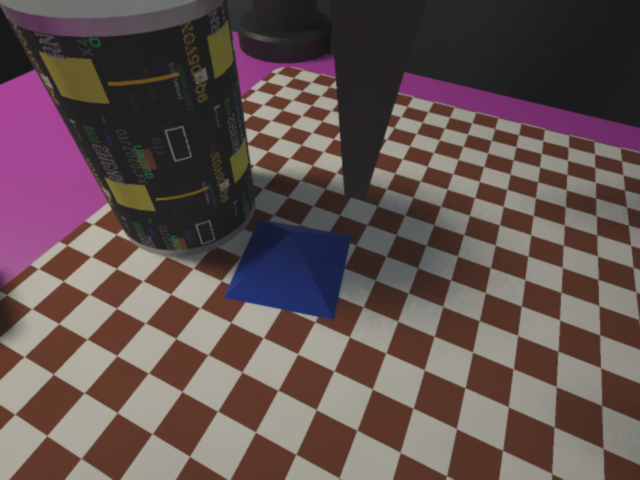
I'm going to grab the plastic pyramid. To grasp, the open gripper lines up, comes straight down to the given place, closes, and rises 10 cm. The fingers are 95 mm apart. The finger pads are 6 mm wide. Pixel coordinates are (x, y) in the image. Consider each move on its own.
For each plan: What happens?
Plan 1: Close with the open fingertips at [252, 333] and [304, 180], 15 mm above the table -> It slips out of the fingers as they lift.
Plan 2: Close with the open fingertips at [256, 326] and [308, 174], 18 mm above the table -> It slips out of the fingers as they lift.
